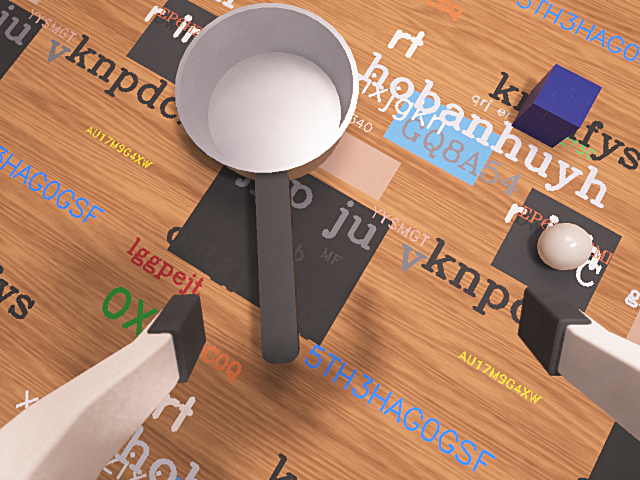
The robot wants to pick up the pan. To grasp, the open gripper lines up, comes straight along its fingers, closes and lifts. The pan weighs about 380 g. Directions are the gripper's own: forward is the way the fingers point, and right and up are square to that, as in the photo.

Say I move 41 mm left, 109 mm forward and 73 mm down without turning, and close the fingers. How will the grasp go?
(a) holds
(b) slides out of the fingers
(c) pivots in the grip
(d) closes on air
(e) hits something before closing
c
